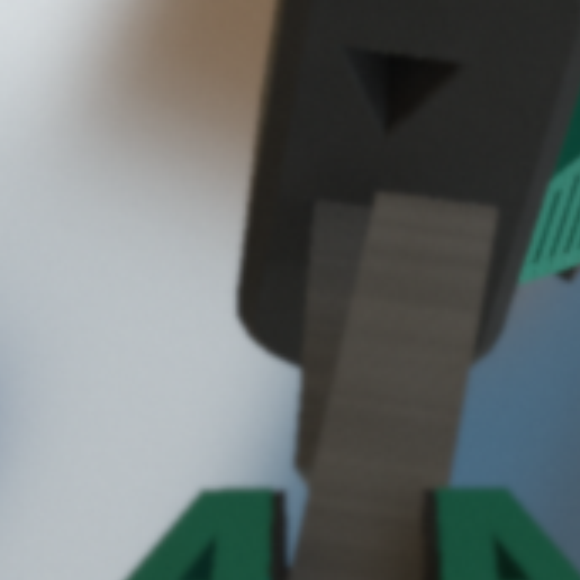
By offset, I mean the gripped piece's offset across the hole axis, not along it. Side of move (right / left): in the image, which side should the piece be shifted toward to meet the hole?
Left
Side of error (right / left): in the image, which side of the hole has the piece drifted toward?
Right
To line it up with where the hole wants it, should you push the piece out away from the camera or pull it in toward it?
Pull in
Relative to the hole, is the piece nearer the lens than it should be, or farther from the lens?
Farther
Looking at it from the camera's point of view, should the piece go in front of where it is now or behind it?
front
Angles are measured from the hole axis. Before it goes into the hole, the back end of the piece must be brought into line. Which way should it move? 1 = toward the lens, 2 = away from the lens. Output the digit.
1
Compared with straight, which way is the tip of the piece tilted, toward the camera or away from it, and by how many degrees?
Toward the camera, 10°
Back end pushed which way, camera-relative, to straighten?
Toward the camera.
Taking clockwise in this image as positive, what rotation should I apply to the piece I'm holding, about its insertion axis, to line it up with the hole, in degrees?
+9°
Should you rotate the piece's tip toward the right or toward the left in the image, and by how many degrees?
Toward the left, 9°
